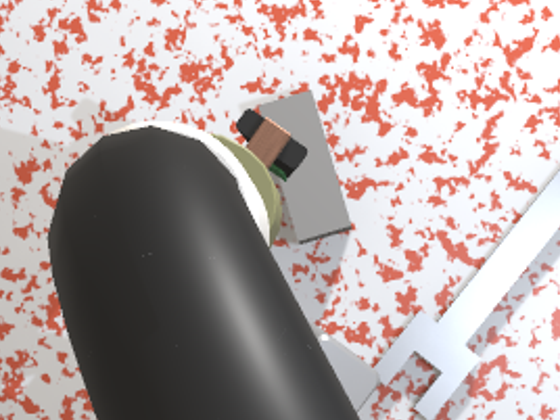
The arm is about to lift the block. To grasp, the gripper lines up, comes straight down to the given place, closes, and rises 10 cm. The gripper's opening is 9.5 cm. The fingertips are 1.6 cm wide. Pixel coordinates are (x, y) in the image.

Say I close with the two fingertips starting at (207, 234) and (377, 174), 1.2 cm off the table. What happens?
It's held firmly, and lifts cleanly.
